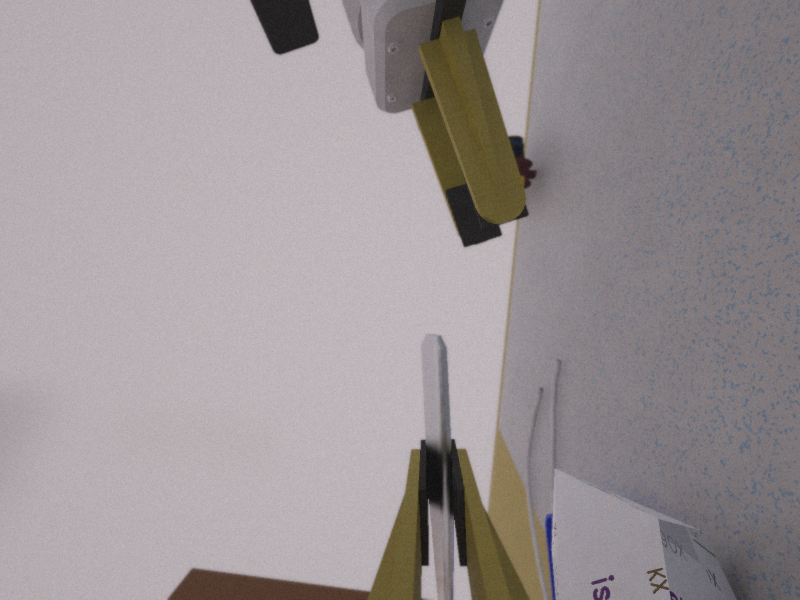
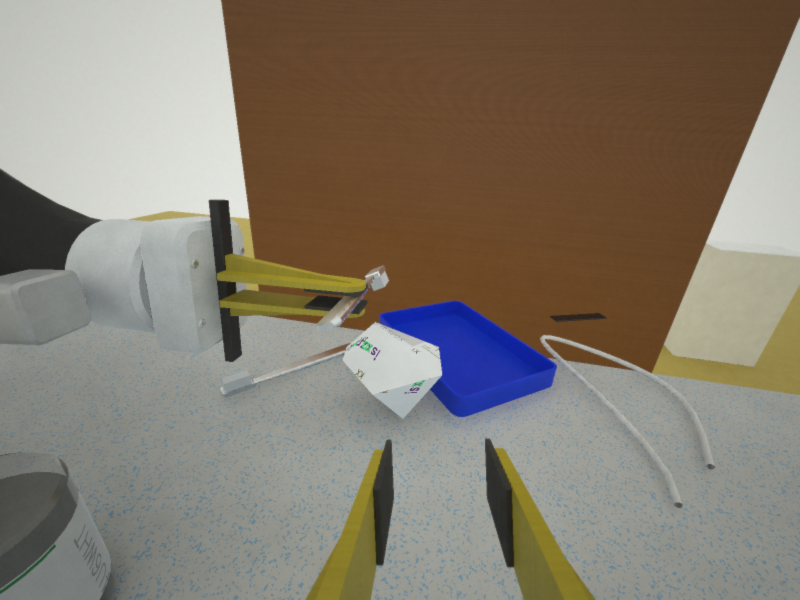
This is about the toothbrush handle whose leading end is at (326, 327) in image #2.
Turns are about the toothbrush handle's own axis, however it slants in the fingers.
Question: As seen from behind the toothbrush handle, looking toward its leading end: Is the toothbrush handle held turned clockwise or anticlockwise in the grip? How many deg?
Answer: 26° clockwise
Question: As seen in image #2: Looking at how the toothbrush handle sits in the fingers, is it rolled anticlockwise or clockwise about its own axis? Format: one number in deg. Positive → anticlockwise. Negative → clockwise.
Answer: 26
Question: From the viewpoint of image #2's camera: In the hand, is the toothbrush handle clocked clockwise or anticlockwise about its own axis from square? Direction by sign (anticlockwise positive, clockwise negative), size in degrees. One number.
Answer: 26
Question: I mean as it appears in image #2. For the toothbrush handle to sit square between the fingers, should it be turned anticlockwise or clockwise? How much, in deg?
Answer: 26° clockwise
